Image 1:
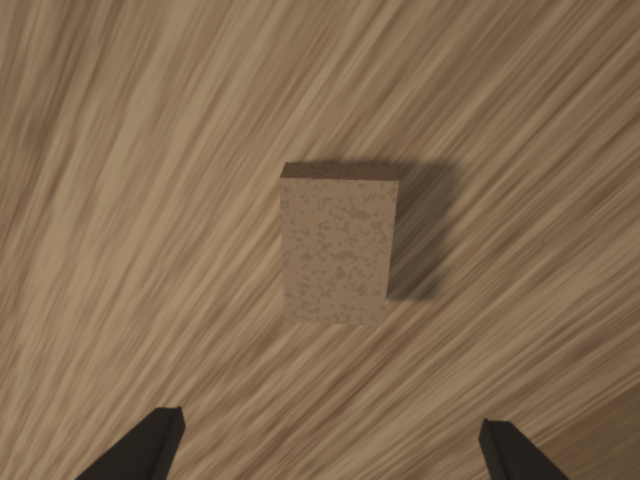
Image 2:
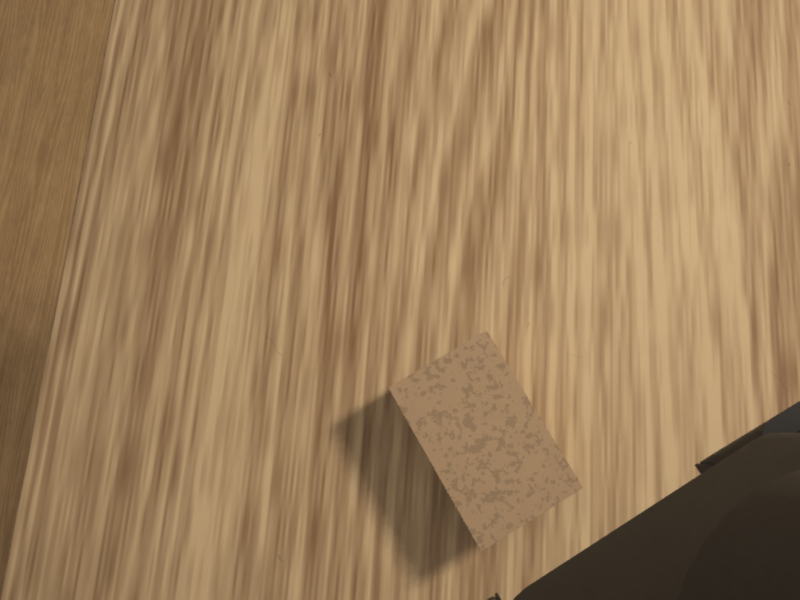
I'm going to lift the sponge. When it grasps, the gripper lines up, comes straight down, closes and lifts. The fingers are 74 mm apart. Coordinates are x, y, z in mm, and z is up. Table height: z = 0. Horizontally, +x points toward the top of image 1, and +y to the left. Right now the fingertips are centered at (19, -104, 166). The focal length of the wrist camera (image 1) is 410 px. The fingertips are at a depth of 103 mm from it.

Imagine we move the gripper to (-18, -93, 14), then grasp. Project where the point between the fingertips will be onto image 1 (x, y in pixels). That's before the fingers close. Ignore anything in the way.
(317, 249)

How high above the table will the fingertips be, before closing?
14 mm

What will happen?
A finger hits the sponge on the way in.

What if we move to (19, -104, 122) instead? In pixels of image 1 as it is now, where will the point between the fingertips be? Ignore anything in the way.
(333, 312)

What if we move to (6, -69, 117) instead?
(240, 328)

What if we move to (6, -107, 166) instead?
(343, 456)
